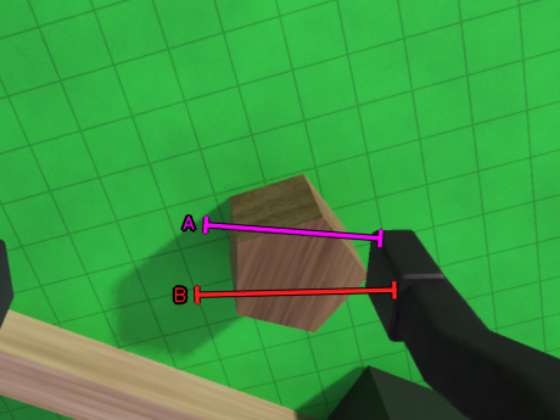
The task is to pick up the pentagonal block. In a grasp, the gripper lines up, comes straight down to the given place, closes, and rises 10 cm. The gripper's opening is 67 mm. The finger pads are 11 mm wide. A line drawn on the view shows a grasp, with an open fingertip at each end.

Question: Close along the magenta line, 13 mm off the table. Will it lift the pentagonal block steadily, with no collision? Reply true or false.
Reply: true
